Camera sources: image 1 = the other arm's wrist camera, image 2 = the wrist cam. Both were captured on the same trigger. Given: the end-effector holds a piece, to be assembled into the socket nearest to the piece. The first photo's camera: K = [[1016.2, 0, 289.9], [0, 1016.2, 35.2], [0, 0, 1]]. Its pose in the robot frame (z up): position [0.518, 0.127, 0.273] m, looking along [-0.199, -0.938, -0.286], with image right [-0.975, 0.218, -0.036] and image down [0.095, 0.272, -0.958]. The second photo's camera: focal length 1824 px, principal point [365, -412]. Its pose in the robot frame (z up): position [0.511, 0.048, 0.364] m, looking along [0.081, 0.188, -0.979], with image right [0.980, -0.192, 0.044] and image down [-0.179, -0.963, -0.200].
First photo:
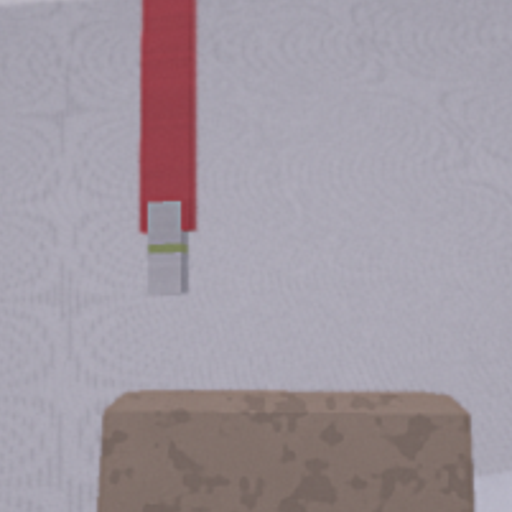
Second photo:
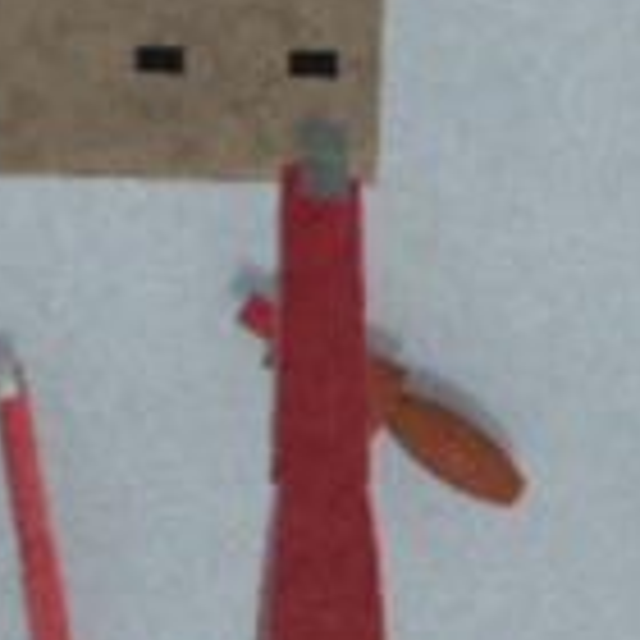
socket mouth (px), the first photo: [174, 391]
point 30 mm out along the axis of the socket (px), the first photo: [186, 99]
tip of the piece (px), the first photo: [167, 294]
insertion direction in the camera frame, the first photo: [-0.01, 0.95, -0.32]
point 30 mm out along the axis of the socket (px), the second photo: [293, 352]
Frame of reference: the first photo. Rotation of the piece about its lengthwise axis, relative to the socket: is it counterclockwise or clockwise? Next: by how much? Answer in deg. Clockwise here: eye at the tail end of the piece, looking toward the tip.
Hard to tell from this view: somewhere between 39° clockwise and 9° clockwise. A closer look or another angle would help.
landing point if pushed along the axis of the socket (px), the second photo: [324, 52]
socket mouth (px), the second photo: [313, 64]
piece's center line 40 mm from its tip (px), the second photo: [319, 582]
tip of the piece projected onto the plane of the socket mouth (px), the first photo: [163, 391]
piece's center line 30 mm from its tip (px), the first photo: [169, 11]
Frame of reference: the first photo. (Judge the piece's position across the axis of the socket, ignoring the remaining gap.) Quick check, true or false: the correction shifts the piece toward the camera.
False
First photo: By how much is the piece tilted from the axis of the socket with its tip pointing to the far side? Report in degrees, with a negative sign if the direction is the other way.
2
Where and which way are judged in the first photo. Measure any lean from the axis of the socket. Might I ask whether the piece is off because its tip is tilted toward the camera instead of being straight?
No
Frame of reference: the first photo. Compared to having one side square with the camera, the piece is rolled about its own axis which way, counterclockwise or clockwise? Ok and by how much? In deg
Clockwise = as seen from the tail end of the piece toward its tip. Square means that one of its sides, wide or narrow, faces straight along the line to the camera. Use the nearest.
Can't tell exactly from this view: probably between 27° clockwise and 7° counterclockwise. A closer look or another angle would help.
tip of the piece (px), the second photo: [320, 128]
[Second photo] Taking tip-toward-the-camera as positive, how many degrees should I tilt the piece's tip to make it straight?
2 degrees
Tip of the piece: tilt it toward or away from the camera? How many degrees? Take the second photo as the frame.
Toward, 2°
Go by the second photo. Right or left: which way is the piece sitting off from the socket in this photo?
right
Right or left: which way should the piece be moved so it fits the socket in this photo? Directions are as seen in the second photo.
left
